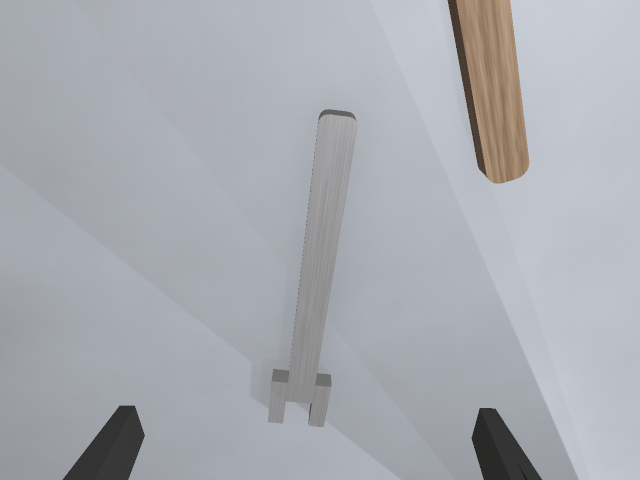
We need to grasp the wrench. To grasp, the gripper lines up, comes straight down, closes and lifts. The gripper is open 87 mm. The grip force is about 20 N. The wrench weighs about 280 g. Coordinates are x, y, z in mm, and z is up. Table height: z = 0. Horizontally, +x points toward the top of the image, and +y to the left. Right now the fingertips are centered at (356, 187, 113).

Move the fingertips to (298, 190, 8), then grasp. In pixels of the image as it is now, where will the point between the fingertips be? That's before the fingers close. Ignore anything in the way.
(310, 324)

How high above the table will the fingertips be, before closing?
8 mm

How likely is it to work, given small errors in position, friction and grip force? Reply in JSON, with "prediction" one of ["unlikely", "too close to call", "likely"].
{"prediction": "too close to call"}
